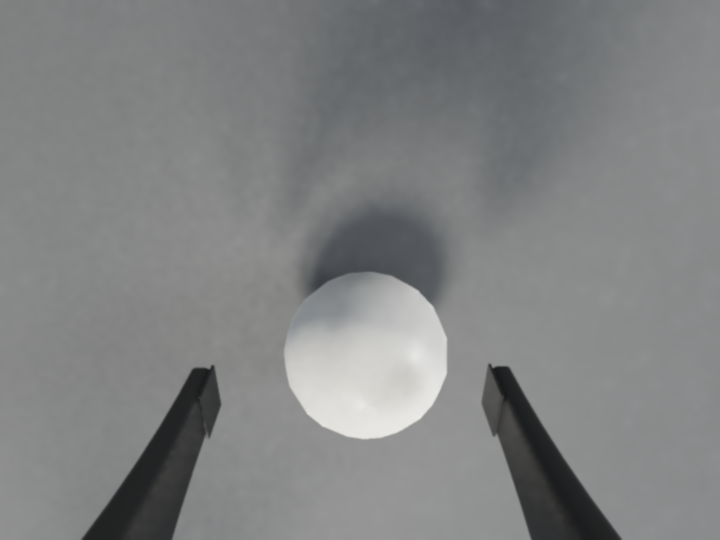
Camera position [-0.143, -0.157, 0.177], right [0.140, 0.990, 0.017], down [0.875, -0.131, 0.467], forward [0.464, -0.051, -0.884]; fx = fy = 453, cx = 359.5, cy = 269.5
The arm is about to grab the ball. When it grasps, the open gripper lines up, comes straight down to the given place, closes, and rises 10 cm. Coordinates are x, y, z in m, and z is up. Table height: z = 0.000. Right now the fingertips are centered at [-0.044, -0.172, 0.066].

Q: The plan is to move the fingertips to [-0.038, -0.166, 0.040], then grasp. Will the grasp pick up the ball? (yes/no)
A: yes

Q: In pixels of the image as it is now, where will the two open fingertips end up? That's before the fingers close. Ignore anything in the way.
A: [255, 347] and [480, 346]
